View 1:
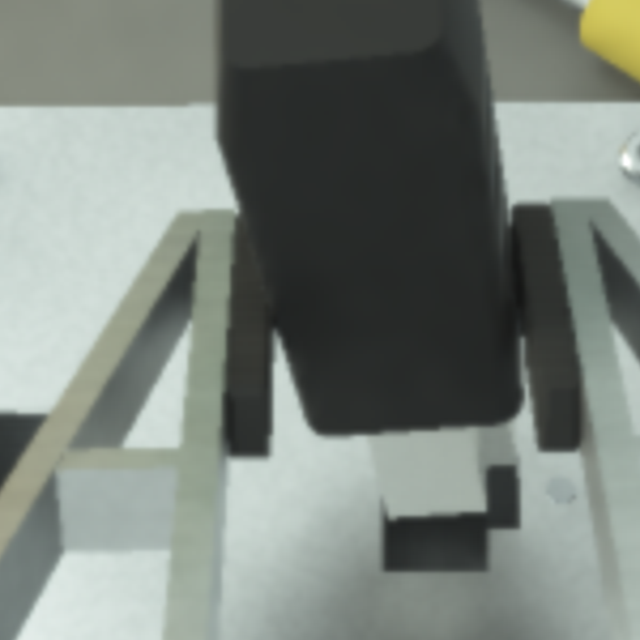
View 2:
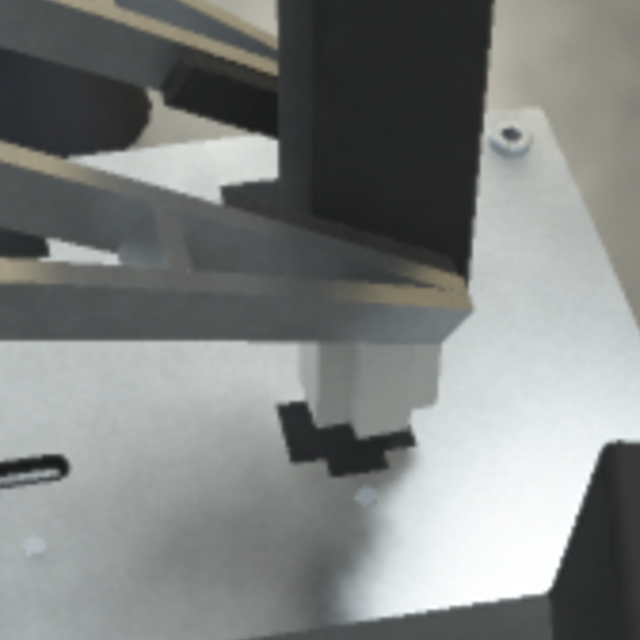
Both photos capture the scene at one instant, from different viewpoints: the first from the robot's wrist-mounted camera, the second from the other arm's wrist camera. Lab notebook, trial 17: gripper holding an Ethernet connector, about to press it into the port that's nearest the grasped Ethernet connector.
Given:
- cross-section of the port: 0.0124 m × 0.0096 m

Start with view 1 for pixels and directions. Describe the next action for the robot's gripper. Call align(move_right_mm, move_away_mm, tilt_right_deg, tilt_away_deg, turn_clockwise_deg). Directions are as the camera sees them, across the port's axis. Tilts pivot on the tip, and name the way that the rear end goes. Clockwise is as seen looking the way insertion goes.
align(0.0, -1.7, 6, 2, 2)
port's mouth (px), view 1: (434, 490)
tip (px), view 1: (434, 438)
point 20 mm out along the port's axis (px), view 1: (435, 348)
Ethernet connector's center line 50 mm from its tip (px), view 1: (341, 24)
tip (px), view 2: (367, 393)
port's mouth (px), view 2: (346, 425)
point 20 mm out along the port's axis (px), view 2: (363, 287)
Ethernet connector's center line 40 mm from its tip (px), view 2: (380, 47)
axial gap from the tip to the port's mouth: 4.5 mm
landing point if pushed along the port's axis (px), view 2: (363, 422)
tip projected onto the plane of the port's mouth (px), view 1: (434, 468)
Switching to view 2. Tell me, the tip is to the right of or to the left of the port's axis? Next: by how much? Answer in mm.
right, 1.6 mm
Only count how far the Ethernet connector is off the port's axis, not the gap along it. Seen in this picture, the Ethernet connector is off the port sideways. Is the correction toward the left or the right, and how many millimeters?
Toward the left, 1.6 mm
